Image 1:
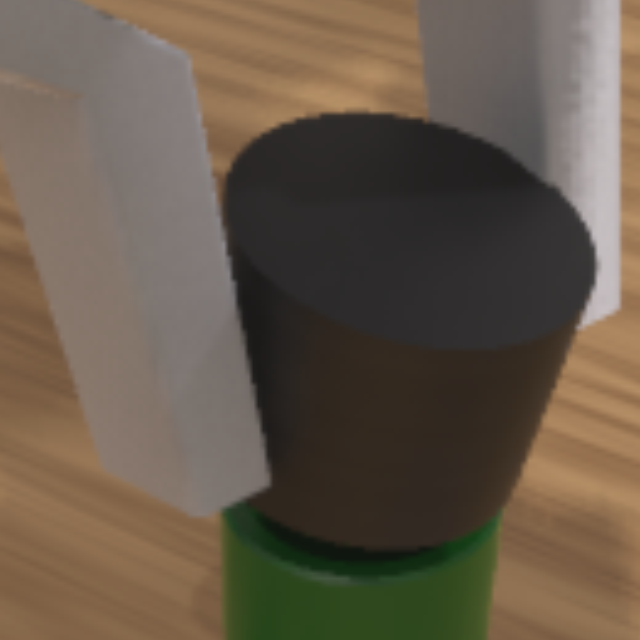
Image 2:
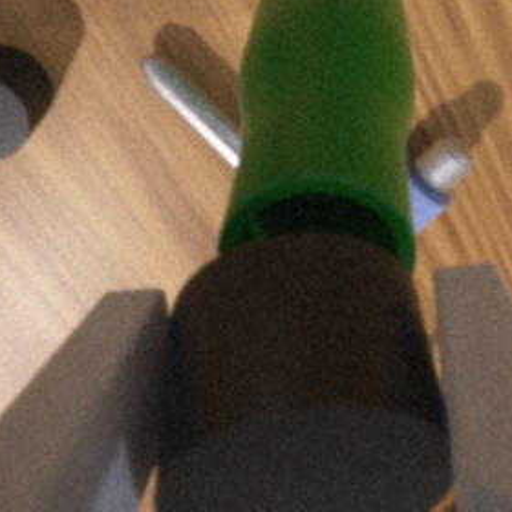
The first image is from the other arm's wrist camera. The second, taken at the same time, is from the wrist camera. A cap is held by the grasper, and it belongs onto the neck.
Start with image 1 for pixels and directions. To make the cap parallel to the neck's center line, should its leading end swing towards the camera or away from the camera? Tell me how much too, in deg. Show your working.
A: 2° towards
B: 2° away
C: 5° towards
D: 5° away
If it were straight, the cap would be seen about 53° from end-on
It's seen about 51° from end-on
Its tail end leans 53 - 51 = 2° towards the camera, so its leading end points away from the camera
Answer: A

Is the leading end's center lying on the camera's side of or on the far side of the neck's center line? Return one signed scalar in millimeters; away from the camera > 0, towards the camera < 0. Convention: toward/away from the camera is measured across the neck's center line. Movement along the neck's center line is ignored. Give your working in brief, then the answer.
Image 1: leading end at (354, 429), neck at (361, 485)
Image 2: leading end at (296, 316), neck at (317, 259)
Let g be the gap along the axis, d the offset away from image 1's camera, and s the offset to the right in image 1
s ≈ -0.7 mm
In image 1 it looks 4.2 mm out along the axis: 0.78 g + 0.62 d = 4.2
In image 2 it looks 5.9 mm out along the axis: 0.66 g - 0.65 d + 0.39 s = 5.9
Solving: g = 7.2 mm, d = -2.2 mm
Answer: -2.2

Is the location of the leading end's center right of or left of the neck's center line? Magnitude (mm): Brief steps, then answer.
Leading end at (354, 429), neck at (361, 485)
Gap along the axis ≈ 7.2 mm
Pushed straight on, it lands at (351, 503)
Its miss has a component of 9.3 px left
Scale that way ≈ 12.52 px/mm
Offset = 9.3 / 12.52 = 0.7 mm
Answer: 0.7 mm left

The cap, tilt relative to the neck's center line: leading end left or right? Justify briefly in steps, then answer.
Leading end at (354, 429)
10 mm back along its center line: (385, 321)
If it were straight, that would be at (359, 314)
The difference has a component of 25.9 px right
At about 13.92 px/mm, that's 25.9 / 13.92 = 1.9 mm
Its tail end leans asin(1.9 / 10) = 11° that way, so its leading end points left
Answer: Left
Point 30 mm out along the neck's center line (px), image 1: (378, 126)
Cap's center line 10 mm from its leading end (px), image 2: (303, 404)
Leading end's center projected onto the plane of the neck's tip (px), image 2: (300, 269)

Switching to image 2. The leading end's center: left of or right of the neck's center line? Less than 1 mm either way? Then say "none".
Left

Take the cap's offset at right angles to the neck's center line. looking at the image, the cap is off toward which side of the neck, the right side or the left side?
the left side
